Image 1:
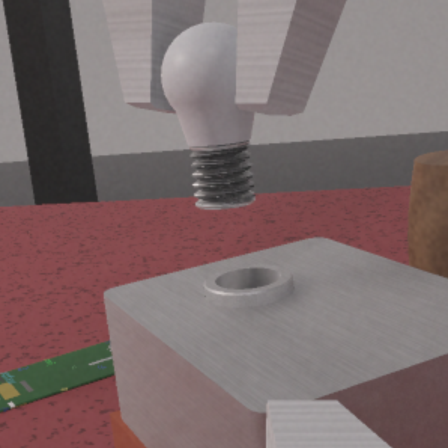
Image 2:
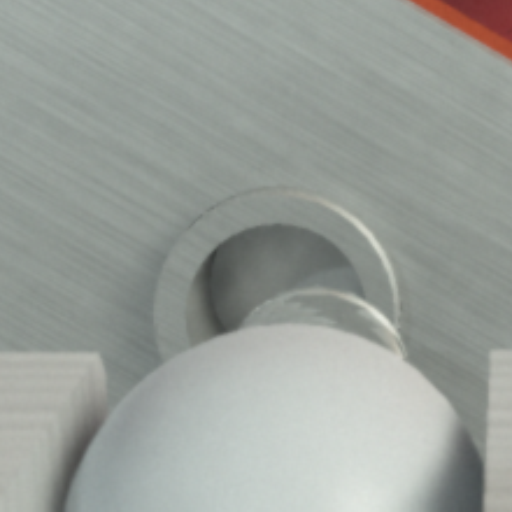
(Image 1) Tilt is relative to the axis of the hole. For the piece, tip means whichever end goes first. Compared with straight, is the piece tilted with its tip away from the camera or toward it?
It's tilted with its tip toward the camera.
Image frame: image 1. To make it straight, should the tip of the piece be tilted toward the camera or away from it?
The tip should be tilted 3° away from the camera.
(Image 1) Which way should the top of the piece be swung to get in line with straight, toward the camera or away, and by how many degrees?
Toward the camera, 3°
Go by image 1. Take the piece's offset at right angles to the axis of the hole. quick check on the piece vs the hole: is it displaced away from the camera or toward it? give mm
away from the camera, 3.5 mm
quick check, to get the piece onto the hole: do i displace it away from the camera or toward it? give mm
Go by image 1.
toward the camera, 3.5 mm
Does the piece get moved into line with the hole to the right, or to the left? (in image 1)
right
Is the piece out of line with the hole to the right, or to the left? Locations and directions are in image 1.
left
